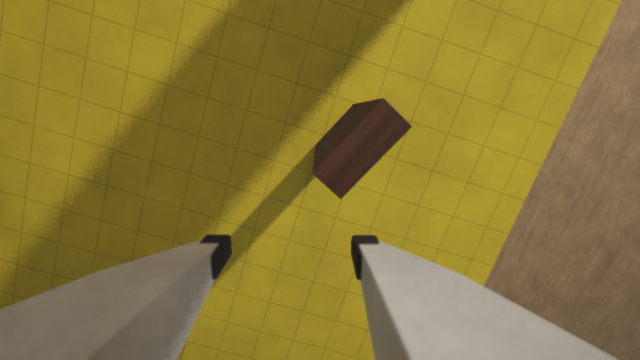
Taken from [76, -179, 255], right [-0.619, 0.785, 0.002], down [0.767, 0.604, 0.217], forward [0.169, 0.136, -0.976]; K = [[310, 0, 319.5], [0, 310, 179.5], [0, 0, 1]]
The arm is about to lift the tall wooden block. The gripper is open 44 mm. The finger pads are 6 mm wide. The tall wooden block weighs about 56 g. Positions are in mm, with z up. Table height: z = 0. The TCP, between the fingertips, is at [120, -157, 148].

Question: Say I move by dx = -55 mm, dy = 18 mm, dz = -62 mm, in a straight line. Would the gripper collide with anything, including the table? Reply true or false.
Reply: true

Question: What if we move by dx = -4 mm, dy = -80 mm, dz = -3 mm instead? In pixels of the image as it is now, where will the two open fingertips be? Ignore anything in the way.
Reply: [45, 98] and [175, 98]

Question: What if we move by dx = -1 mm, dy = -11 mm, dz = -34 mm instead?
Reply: [232, 199] and [326, 200]

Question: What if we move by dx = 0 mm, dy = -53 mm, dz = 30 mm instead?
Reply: [23, 173] and [199, 174]

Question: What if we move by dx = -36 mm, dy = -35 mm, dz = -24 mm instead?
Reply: [228, 106] and [335, 107]
